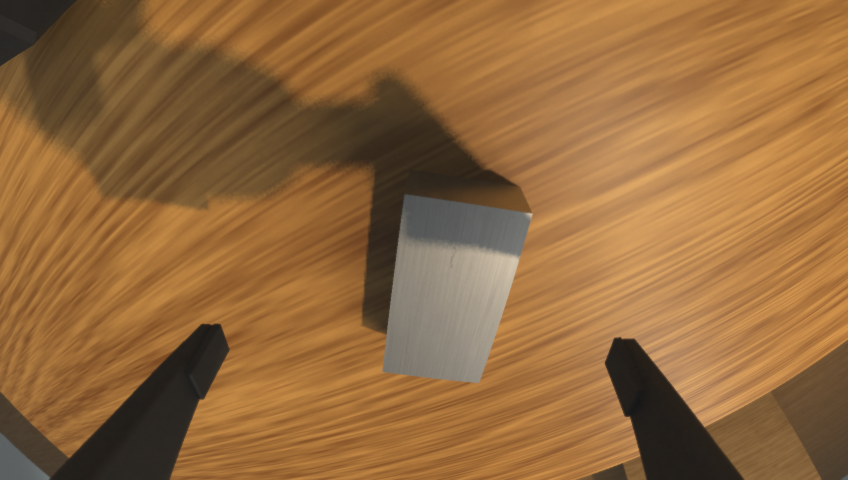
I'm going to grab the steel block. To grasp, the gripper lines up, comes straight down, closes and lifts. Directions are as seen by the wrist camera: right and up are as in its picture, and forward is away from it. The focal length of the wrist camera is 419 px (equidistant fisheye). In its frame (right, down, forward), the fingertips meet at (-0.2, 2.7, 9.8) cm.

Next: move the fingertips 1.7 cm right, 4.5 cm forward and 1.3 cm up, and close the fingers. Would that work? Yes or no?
Yes
